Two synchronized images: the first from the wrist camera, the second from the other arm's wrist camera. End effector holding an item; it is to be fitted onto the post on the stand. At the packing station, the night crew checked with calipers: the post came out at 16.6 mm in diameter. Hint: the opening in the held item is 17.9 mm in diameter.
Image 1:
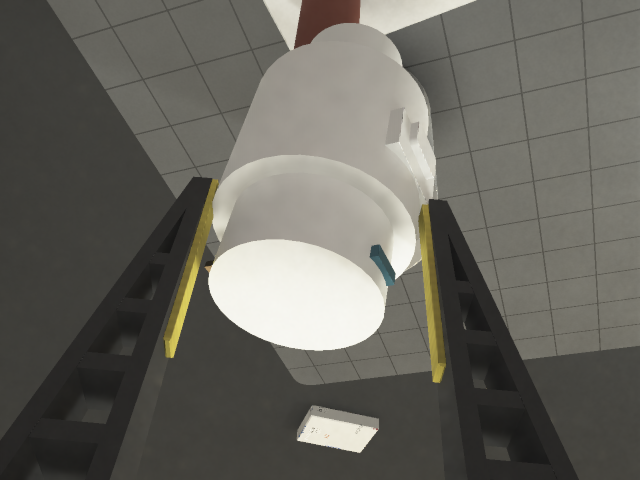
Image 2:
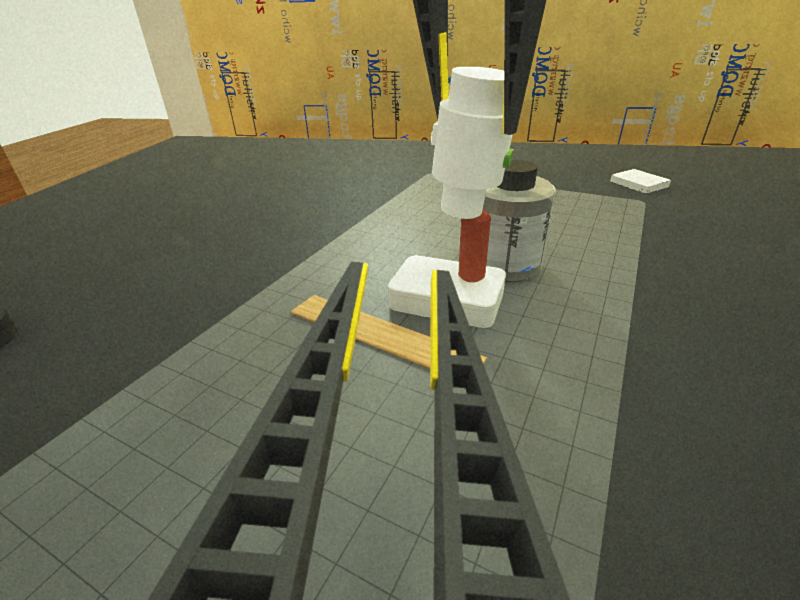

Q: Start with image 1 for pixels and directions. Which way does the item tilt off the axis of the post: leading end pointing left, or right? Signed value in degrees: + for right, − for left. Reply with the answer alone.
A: 6
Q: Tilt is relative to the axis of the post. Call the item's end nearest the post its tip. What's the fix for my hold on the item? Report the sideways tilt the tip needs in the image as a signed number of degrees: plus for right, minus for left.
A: -6°
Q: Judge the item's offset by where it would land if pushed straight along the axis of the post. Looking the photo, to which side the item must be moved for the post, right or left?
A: Left
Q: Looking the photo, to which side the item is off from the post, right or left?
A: Right
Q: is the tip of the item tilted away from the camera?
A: no
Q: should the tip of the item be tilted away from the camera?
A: yes
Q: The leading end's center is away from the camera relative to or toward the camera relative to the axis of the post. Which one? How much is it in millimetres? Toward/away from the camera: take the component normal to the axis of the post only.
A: Toward, 4.9 mm
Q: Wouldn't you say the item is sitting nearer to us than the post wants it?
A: Yes
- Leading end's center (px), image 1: [353, 67]
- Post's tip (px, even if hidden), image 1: [323, 79]
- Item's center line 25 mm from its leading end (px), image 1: [336, 133]
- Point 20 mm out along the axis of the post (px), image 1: [317, 129]
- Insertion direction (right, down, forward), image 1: [0.06, -0.73, 0.69]
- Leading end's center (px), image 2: [461, 209]
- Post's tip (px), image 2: [476, 212]
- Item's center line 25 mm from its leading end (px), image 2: [468, 166]
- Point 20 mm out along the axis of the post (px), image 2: [479, 177]
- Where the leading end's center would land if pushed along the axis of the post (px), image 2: [461, 211]
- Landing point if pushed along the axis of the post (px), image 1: [353, 63]
